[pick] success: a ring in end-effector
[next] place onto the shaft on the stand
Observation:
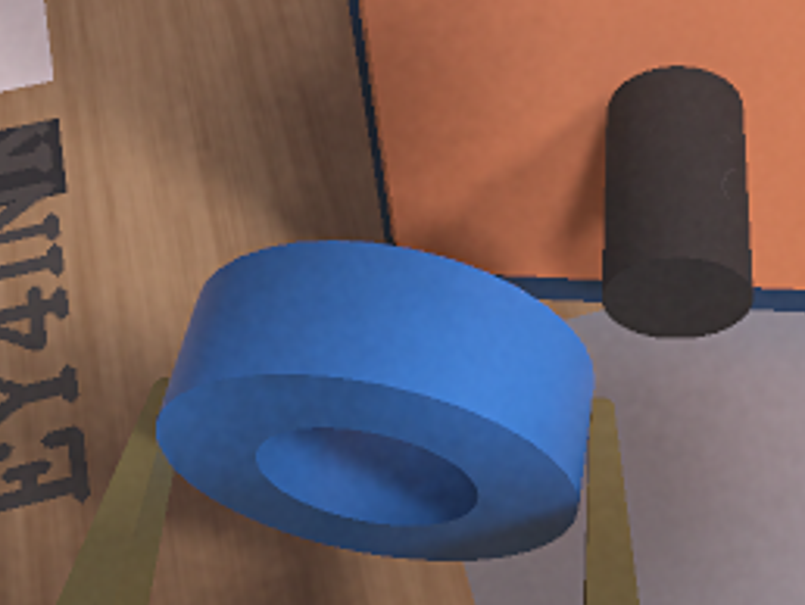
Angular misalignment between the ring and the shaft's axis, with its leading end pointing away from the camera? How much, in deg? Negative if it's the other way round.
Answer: 0
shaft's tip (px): (677, 300)
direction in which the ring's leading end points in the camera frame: [0.15, -0.84, 0.53]
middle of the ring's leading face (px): (394, 356)
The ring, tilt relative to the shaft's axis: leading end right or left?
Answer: right
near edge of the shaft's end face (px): (686, 257)
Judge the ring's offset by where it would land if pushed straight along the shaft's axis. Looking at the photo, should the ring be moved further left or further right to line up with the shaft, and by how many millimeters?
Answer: Further right, 37.6 mm
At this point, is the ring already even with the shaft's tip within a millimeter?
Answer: no
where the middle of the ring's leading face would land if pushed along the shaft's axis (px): (404, 281)
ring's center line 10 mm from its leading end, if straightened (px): (386, 423)
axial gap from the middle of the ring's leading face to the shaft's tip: 11.9 mm
